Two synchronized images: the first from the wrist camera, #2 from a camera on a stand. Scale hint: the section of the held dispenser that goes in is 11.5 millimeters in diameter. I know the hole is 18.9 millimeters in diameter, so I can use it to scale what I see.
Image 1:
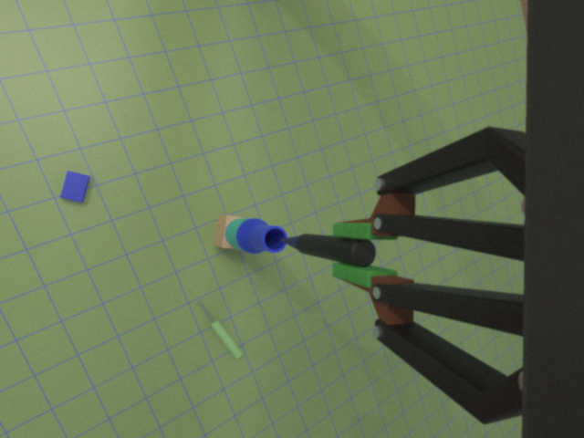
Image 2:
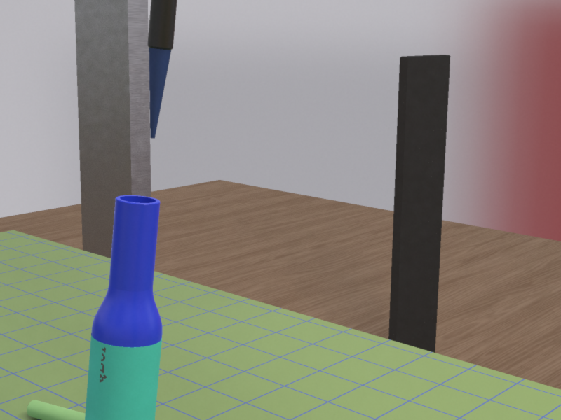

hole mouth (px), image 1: [275, 239]
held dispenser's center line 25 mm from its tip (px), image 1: [293, 241]
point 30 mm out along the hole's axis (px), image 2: [142, 143]
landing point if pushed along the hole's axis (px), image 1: [269, 238]
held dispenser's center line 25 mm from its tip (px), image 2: [156, 90]
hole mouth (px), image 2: [137, 199]
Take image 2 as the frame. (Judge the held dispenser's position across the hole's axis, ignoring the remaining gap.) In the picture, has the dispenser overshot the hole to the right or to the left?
It has overshot to the right.
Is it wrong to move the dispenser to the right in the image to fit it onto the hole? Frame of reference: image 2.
Yes
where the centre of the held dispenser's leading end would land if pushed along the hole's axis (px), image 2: [147, 199]
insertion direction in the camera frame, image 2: [-0.11, 0.98, 0.18]
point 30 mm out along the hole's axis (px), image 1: [286, 241]
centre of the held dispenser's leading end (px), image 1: [282, 240]
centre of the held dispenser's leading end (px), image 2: [152, 138]
